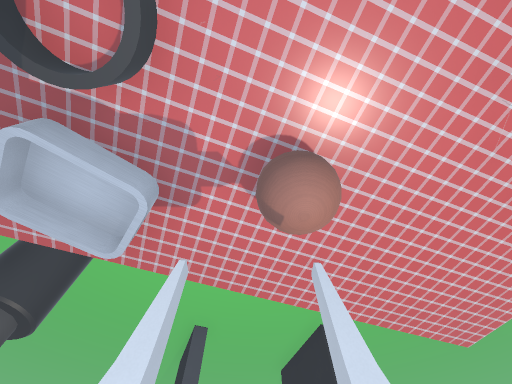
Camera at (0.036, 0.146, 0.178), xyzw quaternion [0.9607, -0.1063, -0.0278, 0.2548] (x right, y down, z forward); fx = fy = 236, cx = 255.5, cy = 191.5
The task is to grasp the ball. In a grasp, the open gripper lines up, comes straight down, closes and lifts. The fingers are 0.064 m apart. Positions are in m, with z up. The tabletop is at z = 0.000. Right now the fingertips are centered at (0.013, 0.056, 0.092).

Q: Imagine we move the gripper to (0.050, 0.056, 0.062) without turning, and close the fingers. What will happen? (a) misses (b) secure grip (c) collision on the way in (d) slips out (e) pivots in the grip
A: a
